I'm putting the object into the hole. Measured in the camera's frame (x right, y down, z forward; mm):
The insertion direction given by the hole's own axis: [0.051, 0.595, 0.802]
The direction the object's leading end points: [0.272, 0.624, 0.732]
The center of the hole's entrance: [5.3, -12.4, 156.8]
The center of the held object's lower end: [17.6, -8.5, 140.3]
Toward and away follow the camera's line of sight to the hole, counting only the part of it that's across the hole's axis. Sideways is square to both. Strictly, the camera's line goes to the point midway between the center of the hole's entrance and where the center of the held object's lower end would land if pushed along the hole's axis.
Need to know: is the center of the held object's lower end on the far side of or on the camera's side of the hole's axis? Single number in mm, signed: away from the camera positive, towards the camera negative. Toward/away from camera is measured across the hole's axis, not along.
-12.2
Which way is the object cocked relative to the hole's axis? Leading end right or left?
Right
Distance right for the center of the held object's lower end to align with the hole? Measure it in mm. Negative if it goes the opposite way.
-13.6
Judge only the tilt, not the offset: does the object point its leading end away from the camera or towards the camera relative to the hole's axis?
Towards
